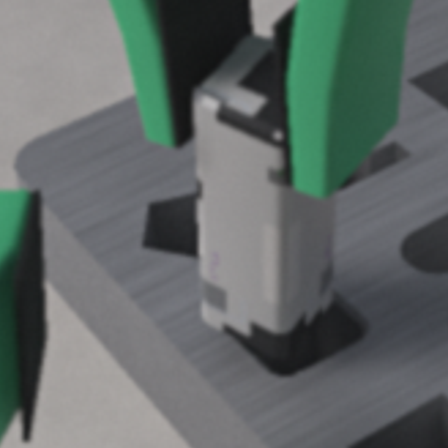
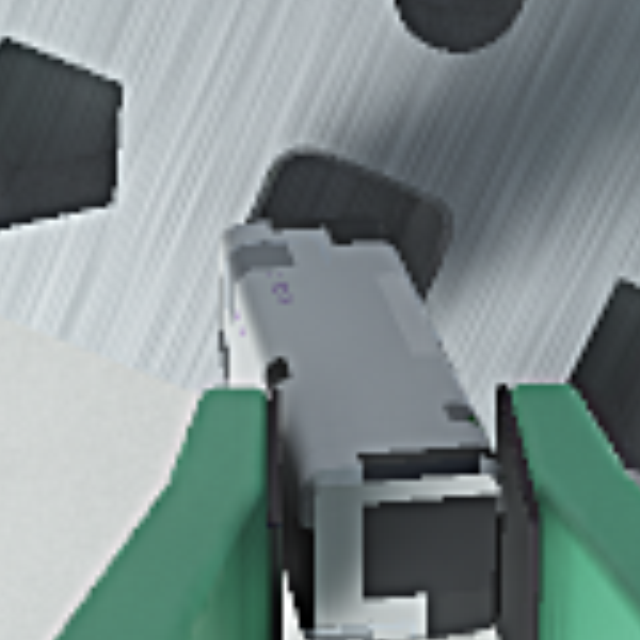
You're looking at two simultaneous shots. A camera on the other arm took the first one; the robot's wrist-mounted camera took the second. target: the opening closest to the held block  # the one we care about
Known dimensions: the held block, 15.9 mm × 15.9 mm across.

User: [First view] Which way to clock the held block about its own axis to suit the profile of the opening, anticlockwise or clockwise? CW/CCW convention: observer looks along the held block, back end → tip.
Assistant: clockwise
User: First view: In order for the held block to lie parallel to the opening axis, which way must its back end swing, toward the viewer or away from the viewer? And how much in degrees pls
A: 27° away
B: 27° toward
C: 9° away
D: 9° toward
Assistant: C
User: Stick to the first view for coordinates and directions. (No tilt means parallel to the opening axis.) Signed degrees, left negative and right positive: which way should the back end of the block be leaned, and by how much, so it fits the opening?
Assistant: -4°
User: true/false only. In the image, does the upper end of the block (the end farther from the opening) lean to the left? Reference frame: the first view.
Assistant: false
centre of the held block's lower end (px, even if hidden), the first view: (267, 309)
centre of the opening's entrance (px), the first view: (295, 323)
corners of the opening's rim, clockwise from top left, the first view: (220, 316), (308, 272), (370, 329), (281, 377)
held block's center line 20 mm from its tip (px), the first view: (268, 226)
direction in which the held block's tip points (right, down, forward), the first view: [0.04, 0.70, 0.71]
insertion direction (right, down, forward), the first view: [0.11, 0.80, 0.59]
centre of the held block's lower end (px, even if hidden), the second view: (301, 293)
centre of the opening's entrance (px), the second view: (336, 259)
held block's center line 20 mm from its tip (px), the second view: (337, 386)
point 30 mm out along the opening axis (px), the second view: (345, 372)
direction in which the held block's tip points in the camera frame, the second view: [-0.15, -0.41, 0.90]
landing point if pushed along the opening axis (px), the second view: (300, 282)
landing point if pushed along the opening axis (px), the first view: (269, 324)
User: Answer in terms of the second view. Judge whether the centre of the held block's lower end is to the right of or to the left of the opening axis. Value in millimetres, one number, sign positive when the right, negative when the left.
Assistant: -3.5
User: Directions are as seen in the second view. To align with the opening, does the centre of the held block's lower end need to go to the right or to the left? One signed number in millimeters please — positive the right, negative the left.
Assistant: 3.5
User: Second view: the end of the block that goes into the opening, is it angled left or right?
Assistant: left
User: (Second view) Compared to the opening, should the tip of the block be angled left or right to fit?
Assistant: Right.
